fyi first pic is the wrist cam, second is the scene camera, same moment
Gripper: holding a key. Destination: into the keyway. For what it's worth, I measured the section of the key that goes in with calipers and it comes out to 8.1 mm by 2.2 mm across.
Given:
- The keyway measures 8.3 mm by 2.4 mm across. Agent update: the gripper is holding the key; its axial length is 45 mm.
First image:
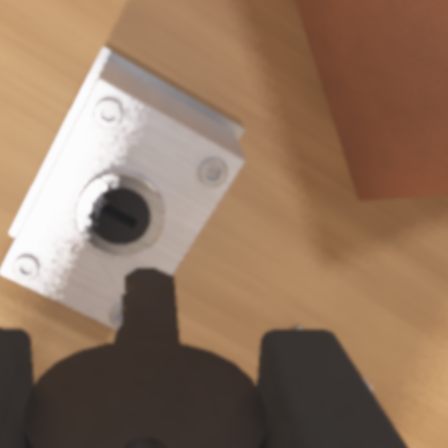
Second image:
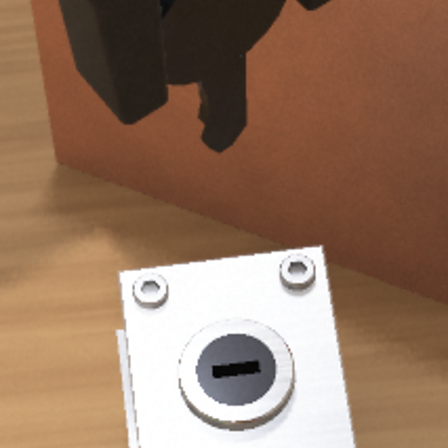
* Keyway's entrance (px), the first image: (120, 216)
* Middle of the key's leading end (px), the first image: (145, 274)
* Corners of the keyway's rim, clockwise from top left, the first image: (106, 203), (138, 220), (133, 229), (101, 212)
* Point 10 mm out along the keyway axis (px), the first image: (117, 233)
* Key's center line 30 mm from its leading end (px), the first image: (145, 398)
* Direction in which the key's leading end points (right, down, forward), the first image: [0.01, -0.41, 0.91]
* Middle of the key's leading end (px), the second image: (221, 144)
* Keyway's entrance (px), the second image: (236, 369)
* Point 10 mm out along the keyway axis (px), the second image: (234, 343)
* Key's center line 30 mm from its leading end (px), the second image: (216, 22)
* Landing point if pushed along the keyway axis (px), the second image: (230, 303)
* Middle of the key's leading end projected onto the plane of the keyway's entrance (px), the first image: (150, 169)
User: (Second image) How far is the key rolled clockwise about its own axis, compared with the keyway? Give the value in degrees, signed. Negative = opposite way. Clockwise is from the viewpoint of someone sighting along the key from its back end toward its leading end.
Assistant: -29
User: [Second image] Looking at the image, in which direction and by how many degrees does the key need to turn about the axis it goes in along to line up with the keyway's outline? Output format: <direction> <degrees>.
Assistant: clockwise 29
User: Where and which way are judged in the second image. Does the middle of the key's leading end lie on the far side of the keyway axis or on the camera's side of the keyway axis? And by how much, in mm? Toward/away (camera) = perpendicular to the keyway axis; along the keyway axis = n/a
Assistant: Far side, 13 mm
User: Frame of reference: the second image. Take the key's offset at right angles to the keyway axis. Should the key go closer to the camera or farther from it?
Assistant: Closer
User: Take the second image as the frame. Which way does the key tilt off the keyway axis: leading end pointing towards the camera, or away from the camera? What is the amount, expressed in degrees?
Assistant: Towards, 1 degree
